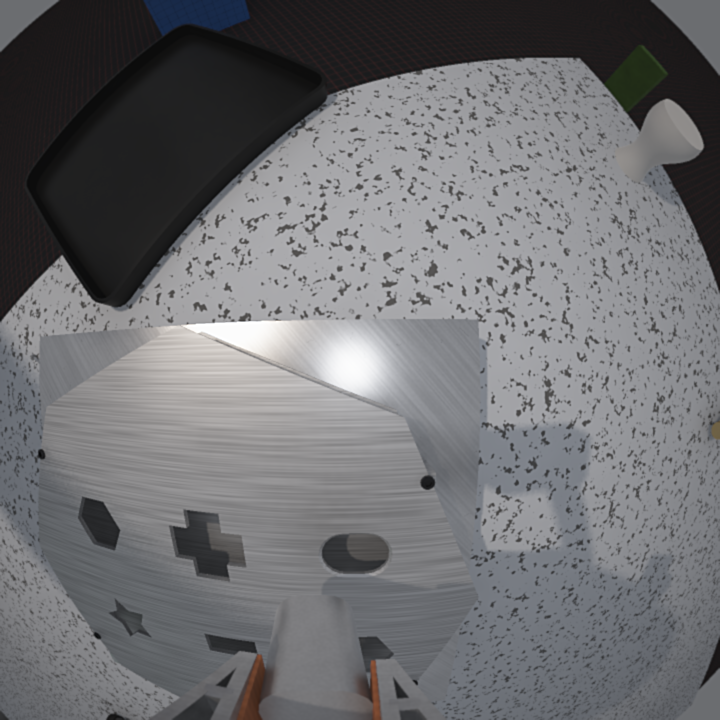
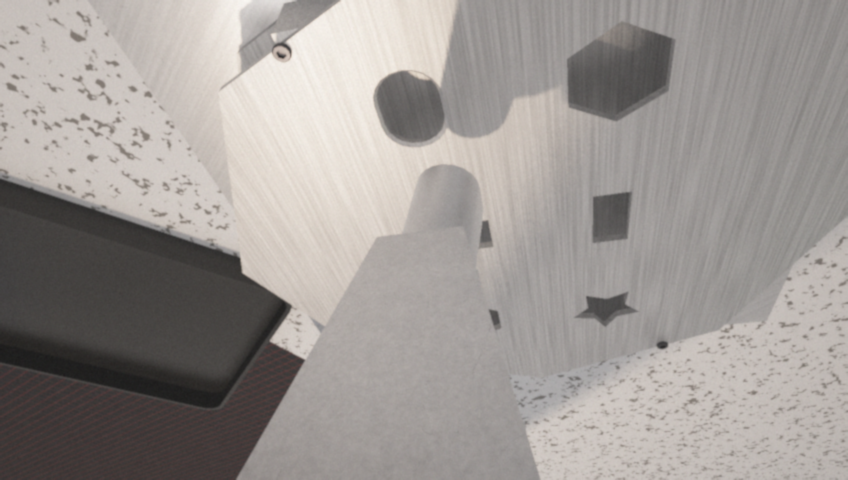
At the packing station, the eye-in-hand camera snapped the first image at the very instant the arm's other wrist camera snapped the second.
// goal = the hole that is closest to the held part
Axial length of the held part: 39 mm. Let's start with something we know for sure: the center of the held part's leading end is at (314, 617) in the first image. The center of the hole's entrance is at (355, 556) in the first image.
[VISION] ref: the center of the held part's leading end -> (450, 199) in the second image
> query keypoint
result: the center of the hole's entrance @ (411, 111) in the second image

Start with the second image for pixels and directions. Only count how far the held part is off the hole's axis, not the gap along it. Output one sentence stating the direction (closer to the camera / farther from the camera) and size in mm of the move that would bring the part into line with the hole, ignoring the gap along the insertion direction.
Move it 10 mm closer to the camera.
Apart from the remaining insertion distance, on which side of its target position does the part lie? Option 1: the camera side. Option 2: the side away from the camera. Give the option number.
2
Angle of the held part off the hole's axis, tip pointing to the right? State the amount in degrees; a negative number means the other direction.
8
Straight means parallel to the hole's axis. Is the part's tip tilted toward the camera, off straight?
No.
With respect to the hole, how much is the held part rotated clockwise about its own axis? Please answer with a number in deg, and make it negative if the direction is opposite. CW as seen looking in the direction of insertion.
1
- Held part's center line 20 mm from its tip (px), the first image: (315, 659)
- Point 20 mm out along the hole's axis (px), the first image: (356, 591)
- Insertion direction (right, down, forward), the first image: [-0.02, 0.02, 1.00]
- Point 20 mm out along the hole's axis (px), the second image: (407, 160)
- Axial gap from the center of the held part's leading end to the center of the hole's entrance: 23 mm
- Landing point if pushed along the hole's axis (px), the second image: (449, 141)
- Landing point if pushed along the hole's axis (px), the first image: (320, 575)
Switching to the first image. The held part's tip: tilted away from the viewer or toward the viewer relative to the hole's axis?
Away
